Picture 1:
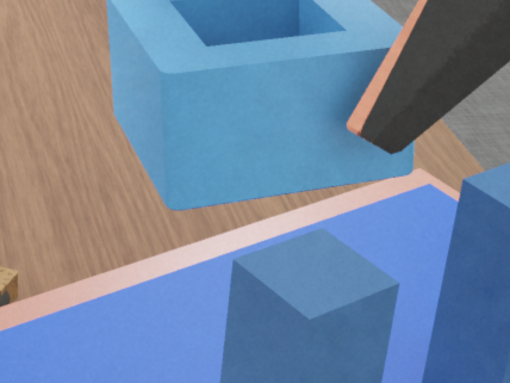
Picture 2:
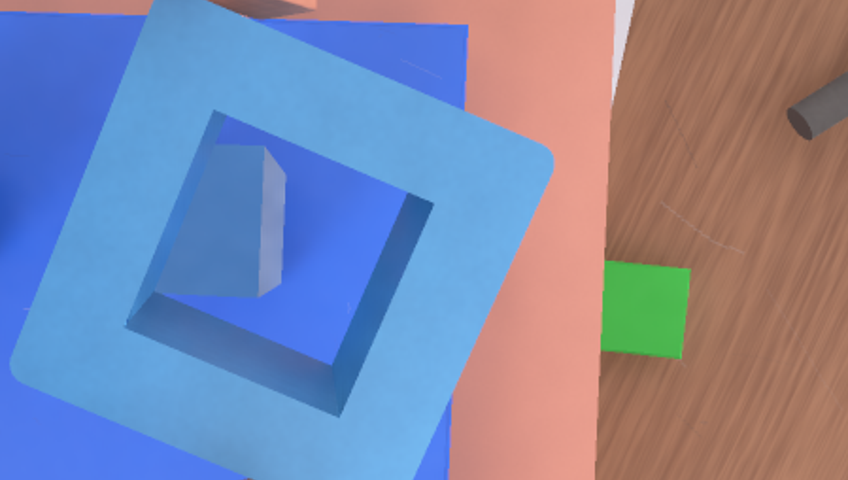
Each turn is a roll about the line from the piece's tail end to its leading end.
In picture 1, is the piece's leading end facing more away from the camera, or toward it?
Away

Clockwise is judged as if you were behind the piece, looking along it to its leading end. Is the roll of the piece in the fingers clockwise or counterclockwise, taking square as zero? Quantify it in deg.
Clockwise, 23°

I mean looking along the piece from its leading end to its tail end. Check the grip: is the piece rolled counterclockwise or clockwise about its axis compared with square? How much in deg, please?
Counterclockwise, 23°

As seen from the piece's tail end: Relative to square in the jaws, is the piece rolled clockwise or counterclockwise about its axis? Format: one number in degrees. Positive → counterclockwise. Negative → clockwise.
-23

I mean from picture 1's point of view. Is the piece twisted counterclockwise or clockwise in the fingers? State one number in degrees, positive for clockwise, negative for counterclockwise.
23

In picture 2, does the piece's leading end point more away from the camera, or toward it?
Away
